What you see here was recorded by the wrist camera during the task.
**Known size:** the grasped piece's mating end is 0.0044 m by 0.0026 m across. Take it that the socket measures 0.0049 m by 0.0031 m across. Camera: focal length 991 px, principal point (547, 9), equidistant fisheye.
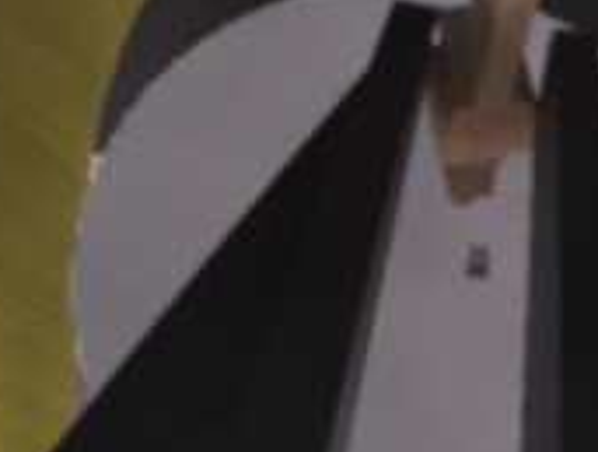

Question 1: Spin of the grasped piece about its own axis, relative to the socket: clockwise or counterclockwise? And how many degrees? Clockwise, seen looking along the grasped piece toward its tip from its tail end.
Can't tell exactly from this view: somewhere between 1 deg counterclockwise and 31 deg counterclockwise. I'd look again from closer, or from another side.
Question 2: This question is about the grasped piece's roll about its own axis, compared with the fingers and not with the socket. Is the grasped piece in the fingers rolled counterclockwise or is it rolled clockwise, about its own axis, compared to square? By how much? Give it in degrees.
Hard to tell from this view: somewhere between 15 deg counterclockwise and 45 deg counterclockwise. A closer look or another angle would help.
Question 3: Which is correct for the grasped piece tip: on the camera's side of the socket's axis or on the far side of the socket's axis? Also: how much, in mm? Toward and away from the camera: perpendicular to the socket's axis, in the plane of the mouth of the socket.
7 mm to the far side
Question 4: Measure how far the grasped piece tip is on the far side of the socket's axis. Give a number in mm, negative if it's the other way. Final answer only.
7
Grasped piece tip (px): (460, 192)
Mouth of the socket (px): (477, 261)
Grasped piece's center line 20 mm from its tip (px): (474, 128)
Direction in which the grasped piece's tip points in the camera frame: [-0.16, 0.56, 0.81]
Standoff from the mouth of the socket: 6 mm
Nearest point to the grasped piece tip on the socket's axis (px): (482, 247)
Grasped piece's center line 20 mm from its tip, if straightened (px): (474, 128)
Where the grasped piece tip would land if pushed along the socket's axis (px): (457, 208)
